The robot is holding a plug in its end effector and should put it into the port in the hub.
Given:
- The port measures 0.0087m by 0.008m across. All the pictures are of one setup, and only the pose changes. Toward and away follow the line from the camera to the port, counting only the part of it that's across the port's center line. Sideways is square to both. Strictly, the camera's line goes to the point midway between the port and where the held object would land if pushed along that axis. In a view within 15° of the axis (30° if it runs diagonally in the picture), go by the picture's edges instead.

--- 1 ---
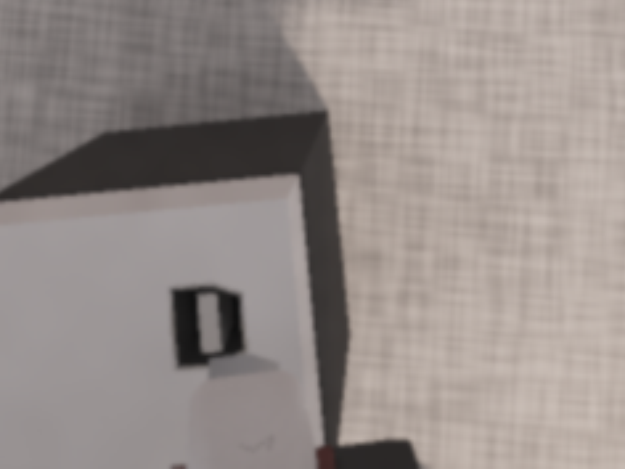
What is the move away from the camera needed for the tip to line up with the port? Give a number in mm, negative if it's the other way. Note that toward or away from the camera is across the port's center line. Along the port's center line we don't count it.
0
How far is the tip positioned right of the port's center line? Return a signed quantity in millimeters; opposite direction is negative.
7
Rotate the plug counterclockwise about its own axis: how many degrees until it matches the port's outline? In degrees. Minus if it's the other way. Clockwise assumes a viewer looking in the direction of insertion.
1
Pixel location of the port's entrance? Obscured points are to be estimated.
(208, 325)
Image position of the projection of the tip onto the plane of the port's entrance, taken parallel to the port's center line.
(259, 354)
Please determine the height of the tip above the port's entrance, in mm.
13 mm

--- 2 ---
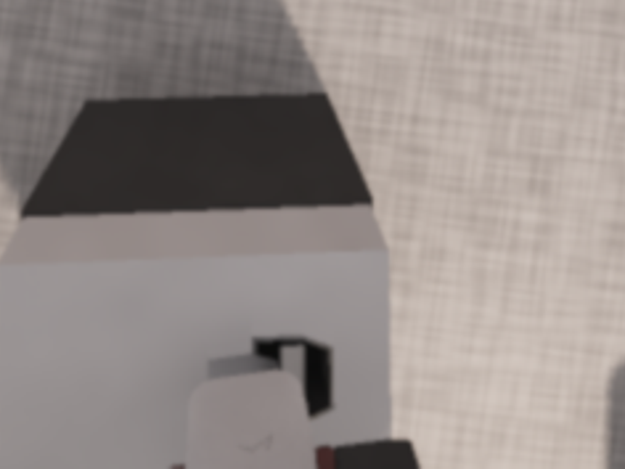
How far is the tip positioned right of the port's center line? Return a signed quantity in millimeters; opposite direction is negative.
-5
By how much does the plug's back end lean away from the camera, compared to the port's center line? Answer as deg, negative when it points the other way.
-5
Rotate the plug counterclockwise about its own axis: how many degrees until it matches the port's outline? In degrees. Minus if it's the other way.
-5
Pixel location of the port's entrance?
(293, 380)
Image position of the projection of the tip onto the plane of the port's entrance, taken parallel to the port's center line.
(245, 385)
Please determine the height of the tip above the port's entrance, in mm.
2 mm

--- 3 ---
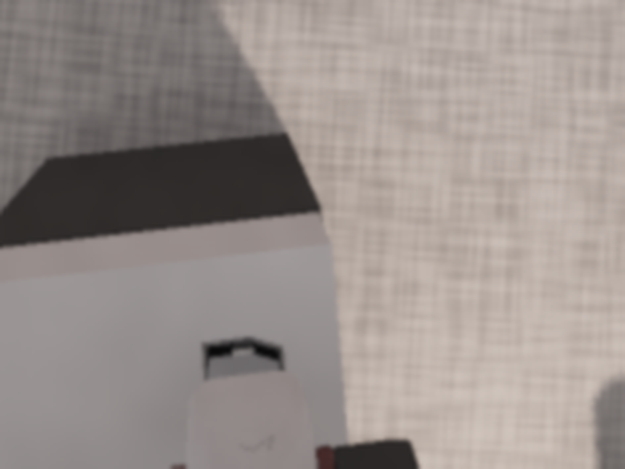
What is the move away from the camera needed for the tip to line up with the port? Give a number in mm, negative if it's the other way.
0
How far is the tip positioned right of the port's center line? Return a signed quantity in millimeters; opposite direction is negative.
0
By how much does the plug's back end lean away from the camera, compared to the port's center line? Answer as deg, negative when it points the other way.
0
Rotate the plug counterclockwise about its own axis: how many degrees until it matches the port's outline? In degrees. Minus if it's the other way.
0
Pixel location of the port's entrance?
(245, 383)
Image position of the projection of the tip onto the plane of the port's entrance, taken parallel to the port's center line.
(245, 383)
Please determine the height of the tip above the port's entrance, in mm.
3 mm
